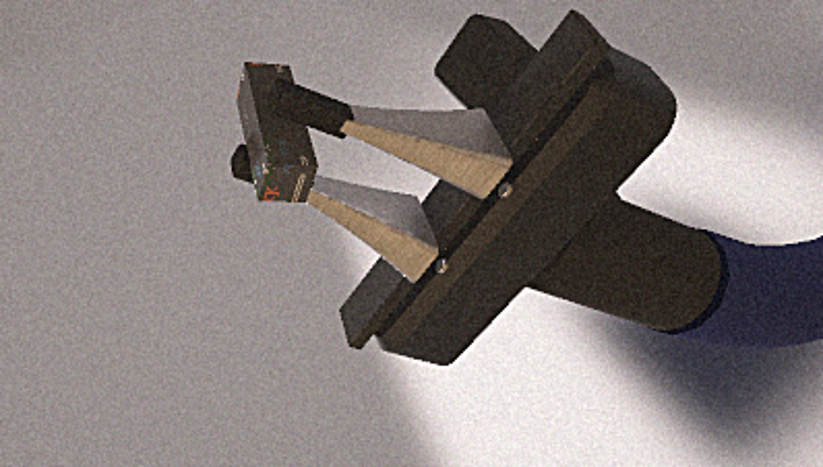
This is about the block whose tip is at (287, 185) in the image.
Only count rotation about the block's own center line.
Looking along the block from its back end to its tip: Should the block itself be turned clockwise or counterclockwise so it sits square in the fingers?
Counterclockwise
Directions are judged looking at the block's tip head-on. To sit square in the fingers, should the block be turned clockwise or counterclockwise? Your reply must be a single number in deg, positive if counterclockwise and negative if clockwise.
-17
